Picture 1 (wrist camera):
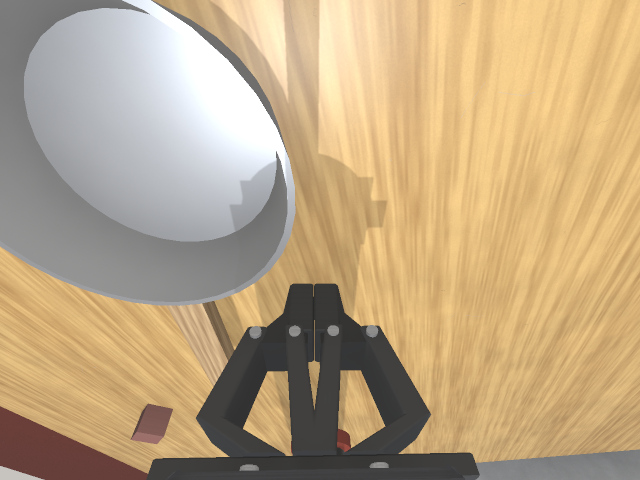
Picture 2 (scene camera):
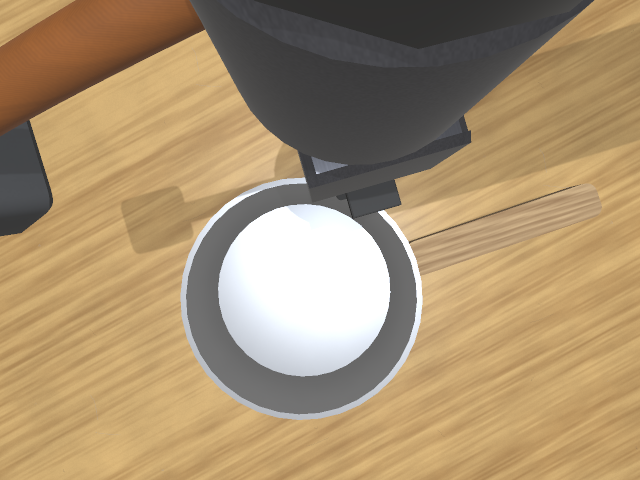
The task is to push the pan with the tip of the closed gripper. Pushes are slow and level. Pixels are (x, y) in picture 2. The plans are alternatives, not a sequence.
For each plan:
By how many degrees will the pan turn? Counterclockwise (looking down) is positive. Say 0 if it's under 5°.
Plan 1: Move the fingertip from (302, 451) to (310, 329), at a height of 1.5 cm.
0
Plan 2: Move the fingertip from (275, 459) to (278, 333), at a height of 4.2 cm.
-13
